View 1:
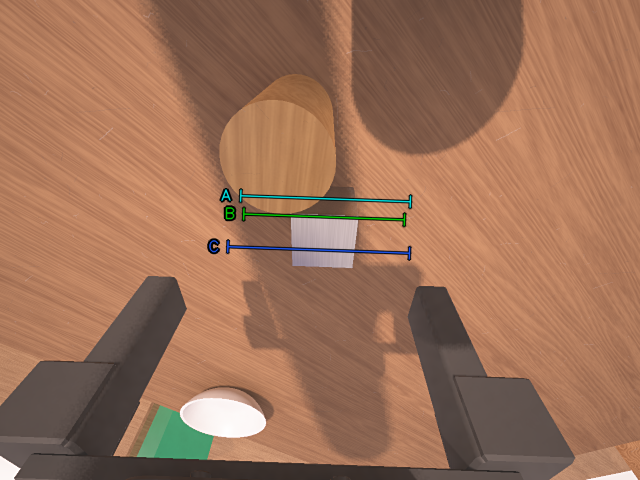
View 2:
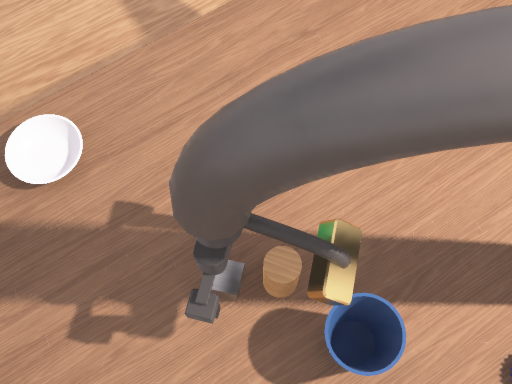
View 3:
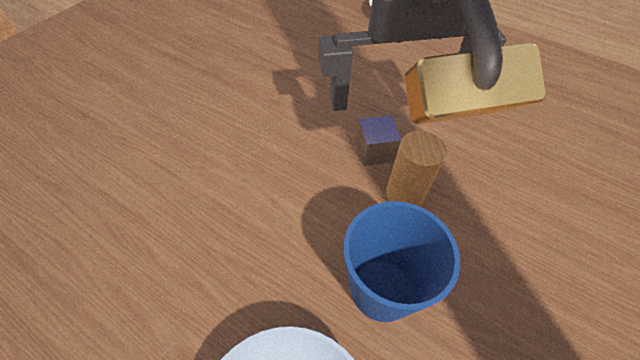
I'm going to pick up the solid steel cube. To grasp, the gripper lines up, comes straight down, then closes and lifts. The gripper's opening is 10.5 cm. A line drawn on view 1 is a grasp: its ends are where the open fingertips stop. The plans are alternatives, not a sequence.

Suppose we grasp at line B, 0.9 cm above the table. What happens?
It's held firmly, and lifts cleanly.

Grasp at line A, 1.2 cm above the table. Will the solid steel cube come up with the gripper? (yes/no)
yes
